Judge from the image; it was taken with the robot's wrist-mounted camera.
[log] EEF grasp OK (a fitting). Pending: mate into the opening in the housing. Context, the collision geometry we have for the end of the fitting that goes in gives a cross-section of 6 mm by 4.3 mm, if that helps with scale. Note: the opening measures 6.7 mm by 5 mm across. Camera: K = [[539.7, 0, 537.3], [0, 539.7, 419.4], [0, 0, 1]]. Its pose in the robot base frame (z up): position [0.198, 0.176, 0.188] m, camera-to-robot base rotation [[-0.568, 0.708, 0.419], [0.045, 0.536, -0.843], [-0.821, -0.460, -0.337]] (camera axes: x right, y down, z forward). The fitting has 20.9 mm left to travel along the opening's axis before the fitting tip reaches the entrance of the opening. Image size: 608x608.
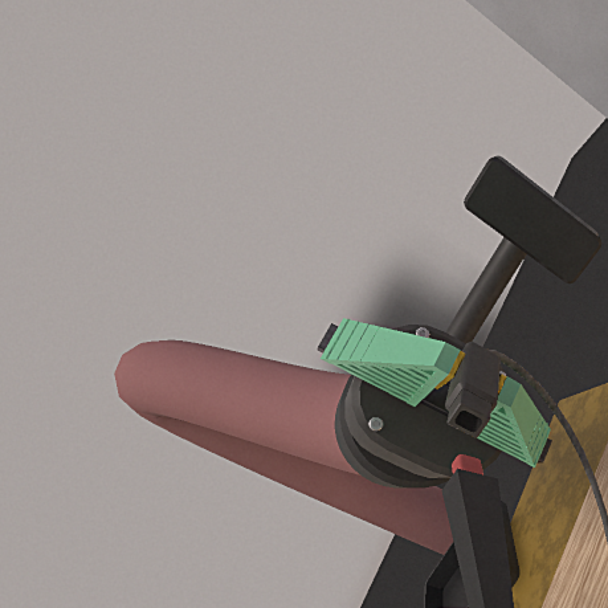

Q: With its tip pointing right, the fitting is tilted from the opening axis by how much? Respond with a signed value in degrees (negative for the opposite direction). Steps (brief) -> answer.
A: Tip at (466, 462)
30 mm back along its center line: (486, 576)
If it were straight, that would be at (451, 561)
The difference has a component of 37.4 px right
At about 5.45 px/mm, that's 37.4 / 5.45 = 6.9 mm
Its rear end leans asin(6.9 / 30) = 13° that way, so its tip points left
So: -13
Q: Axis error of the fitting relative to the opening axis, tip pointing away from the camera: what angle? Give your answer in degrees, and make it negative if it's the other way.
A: -8
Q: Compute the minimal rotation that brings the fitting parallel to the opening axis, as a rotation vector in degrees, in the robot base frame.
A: [15, 0, 2]
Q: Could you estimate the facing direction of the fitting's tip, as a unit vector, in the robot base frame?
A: [-0.04, -0.97, 0.24]
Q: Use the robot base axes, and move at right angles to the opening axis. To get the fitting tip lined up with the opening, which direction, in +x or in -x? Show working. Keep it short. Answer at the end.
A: Move right ≈ -0.9 mm, along [-0.40, 0.02, -0.92]
Move away from the camera ≈ 2.1 mm, along [0.92, 0.01, -0.40]
x: -0.9 × -0.4 + 2.1 × 0.92 = 2.3 mm
So: +x
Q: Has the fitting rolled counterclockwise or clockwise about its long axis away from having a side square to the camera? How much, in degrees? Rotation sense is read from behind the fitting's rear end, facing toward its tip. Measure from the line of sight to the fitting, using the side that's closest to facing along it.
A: clockwise, 34°
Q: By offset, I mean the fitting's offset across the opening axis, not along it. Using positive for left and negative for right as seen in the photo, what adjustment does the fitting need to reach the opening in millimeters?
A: +0.9 mm
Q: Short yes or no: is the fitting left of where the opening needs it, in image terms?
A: No
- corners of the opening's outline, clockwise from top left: (462, 408), (484, 420), (475, 433), (452, 422)
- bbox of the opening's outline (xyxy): [452, 408, 484, 433]
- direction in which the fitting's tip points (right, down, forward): [-0.22, -0.66, 0.72]
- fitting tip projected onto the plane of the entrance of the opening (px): (473, 415)
